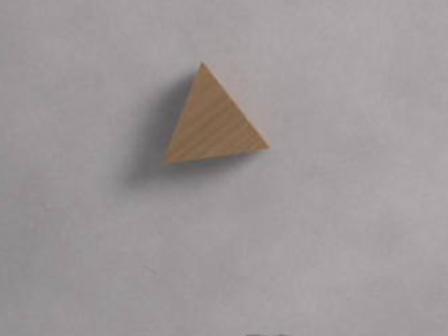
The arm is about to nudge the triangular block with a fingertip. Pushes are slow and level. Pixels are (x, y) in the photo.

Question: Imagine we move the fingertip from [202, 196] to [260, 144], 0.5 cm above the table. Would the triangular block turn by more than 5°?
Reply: Yes.
